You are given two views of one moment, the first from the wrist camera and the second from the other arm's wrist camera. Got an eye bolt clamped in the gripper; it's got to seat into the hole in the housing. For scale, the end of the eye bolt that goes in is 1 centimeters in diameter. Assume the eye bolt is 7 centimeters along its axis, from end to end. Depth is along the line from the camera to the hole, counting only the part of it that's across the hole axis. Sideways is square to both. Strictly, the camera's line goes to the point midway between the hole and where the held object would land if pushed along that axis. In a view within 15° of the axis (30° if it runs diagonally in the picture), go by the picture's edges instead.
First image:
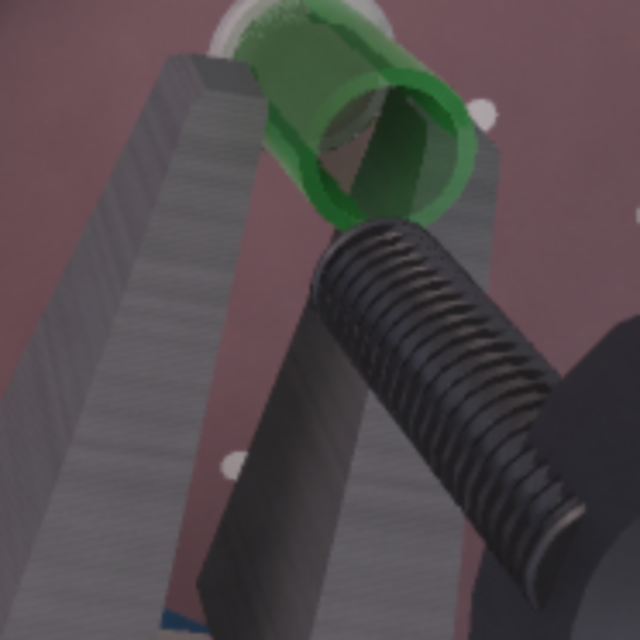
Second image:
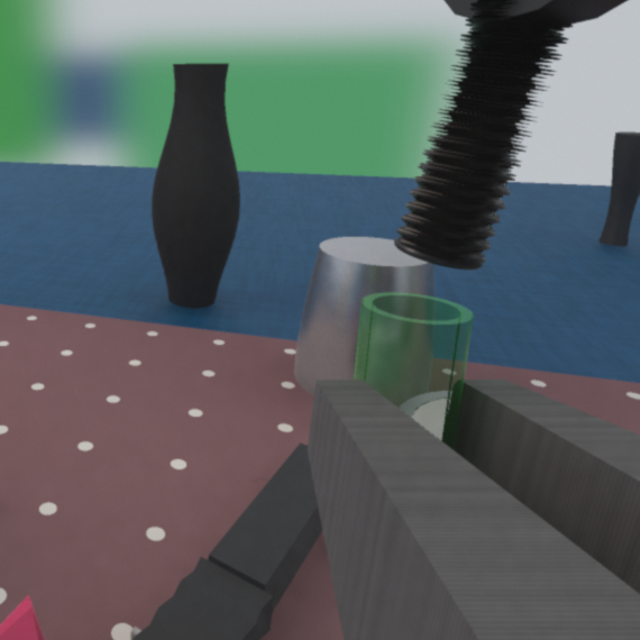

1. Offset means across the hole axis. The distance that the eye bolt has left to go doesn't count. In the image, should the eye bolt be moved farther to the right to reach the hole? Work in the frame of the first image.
Yes

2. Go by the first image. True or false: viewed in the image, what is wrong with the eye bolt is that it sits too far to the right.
False

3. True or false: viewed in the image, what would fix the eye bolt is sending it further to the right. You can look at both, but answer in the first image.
True

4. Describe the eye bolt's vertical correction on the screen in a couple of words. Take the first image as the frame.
Move it up

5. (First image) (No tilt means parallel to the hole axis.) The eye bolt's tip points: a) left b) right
a

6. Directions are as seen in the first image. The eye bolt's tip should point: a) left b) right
b

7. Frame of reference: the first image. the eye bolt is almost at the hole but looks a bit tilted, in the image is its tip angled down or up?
its tip is angled up.
